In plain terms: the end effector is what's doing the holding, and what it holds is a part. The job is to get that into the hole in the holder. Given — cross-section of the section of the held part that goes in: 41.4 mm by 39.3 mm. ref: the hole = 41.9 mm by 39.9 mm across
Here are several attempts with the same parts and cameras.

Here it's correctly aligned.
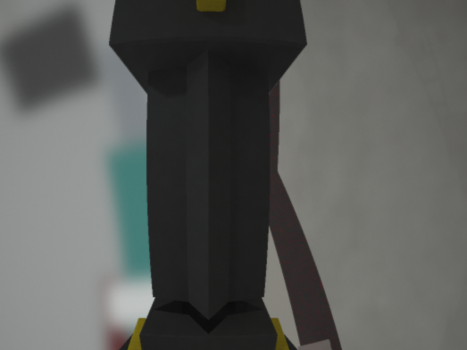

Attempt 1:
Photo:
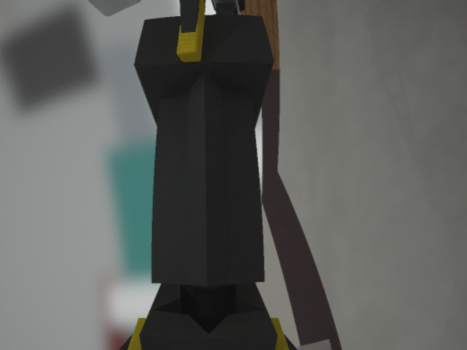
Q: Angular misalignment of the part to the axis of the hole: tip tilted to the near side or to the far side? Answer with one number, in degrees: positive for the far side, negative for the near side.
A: -21
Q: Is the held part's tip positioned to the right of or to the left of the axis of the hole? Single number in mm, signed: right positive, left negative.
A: 0
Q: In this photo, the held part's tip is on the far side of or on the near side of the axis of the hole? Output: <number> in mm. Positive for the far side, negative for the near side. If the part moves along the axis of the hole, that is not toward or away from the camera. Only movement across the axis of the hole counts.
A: 0
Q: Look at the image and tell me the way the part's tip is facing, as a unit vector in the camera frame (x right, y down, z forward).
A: [0.01, 0.98, -0.19]

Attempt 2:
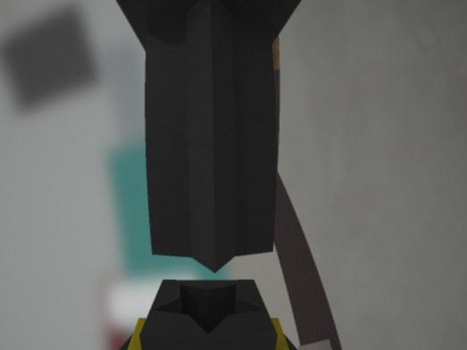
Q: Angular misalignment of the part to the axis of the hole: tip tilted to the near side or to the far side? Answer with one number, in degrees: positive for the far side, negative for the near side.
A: 4
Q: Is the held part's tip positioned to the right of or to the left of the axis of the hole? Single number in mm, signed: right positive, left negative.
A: 1
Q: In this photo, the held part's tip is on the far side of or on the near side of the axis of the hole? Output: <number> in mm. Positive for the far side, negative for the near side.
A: -2
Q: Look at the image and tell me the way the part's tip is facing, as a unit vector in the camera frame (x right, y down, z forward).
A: [0.02, 0.97, 0.24]

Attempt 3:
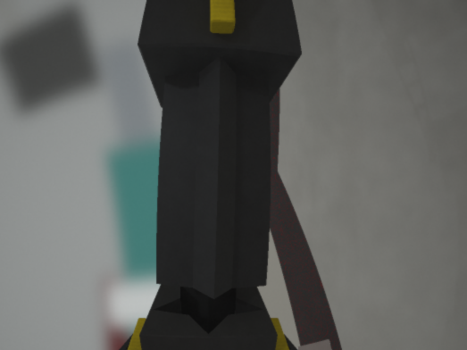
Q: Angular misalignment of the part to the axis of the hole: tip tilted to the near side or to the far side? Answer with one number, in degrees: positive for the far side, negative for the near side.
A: -8
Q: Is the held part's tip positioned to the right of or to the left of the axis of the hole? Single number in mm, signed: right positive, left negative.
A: 1
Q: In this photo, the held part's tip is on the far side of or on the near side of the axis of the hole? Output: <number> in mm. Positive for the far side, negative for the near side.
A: 3
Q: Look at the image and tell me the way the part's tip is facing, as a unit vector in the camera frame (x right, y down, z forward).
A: [-0.03, 1.00, 0.03]

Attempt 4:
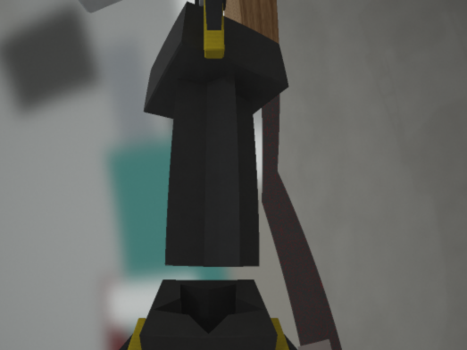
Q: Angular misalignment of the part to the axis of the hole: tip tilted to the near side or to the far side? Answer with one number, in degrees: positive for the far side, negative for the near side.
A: -21
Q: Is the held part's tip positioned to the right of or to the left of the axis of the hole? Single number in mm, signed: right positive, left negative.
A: 0
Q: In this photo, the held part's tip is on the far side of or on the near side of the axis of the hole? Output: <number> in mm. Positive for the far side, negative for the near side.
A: 6
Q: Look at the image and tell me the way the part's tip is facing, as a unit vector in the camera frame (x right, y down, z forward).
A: [-0.02, 0.98, -0.20]

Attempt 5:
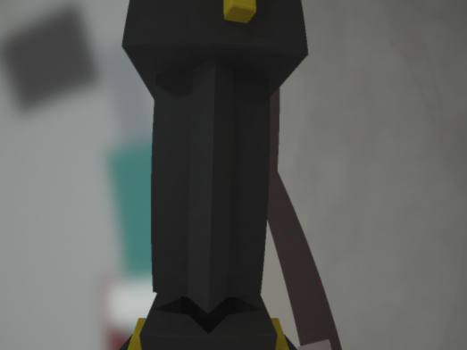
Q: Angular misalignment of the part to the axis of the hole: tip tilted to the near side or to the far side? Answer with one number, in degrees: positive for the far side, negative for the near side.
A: -1
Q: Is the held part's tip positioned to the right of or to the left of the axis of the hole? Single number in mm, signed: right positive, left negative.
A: -1
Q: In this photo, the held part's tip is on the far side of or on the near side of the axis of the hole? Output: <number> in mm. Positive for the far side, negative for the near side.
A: 3
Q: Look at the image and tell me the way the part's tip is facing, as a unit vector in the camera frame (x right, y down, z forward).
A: [-0.03, 0.99, 0.15]

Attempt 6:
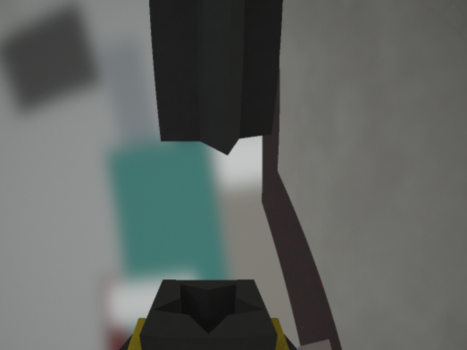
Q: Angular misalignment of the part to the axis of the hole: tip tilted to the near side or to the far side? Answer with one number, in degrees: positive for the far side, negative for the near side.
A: 33
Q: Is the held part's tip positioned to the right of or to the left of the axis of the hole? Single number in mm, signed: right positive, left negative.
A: 2
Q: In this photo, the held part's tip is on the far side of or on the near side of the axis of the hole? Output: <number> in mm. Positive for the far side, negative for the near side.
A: 7
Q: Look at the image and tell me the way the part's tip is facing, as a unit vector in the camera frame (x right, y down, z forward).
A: [0.01, 0.74, 0.68]

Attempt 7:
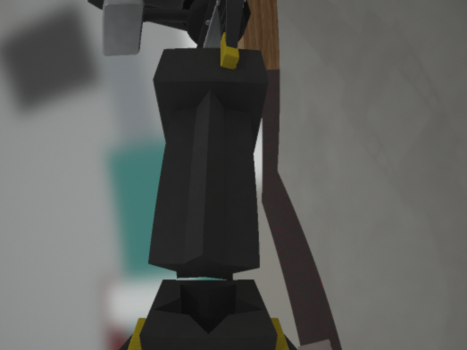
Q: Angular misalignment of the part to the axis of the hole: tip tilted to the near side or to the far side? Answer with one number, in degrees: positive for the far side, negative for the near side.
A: -34
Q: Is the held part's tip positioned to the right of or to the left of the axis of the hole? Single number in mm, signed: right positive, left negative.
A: -2
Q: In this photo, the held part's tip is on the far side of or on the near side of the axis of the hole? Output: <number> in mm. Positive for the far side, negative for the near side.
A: 2
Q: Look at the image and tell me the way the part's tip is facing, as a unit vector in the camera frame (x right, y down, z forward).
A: [-0.04, 0.91, -0.42]
